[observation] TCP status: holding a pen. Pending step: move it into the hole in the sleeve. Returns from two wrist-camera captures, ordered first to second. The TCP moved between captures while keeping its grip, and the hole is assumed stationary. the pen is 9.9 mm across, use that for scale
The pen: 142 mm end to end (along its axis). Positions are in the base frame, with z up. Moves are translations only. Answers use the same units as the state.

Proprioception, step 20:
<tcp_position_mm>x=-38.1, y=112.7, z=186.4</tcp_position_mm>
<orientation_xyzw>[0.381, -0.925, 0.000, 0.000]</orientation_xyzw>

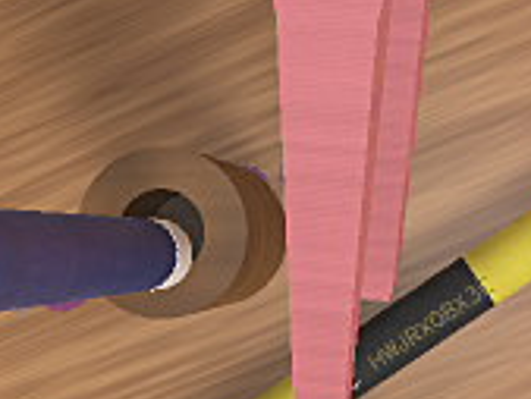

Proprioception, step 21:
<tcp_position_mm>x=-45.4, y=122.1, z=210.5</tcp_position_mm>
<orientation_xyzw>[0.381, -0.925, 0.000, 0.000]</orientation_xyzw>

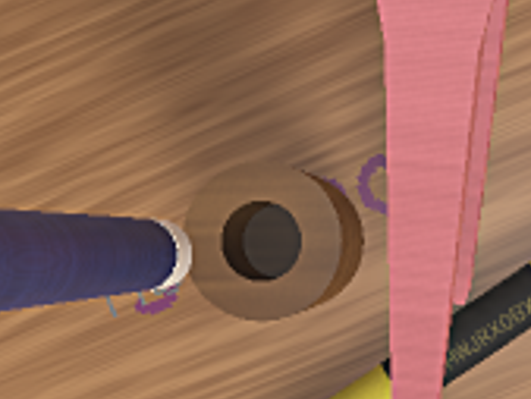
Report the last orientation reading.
[0.381, -0.925, 0.000, 0.000]
